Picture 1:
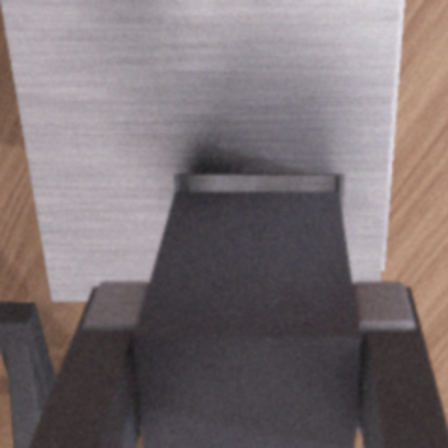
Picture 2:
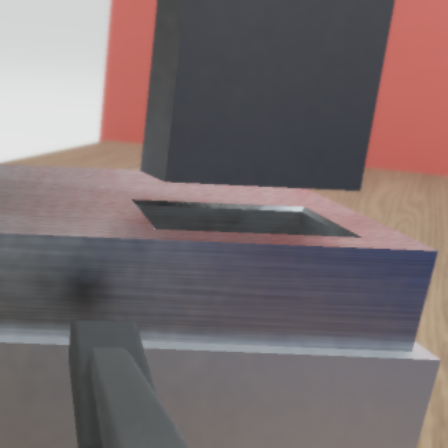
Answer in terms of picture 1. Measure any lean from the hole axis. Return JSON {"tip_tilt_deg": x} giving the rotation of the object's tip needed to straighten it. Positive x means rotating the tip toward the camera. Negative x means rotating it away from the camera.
{"tip_tilt_deg": 5}
